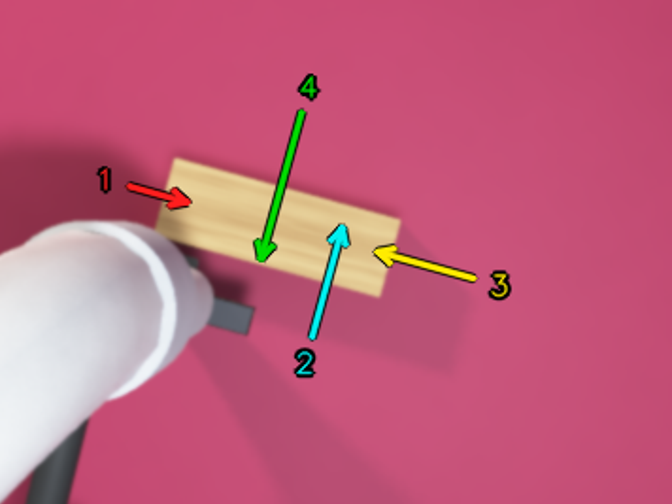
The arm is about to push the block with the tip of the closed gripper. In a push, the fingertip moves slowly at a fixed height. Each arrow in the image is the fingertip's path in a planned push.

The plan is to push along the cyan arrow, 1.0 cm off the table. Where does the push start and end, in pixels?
From (312, 337) to (342, 228)

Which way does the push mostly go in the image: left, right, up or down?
up

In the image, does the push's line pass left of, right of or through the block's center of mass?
Right of it

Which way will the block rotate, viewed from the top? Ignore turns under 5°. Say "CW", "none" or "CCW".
CCW
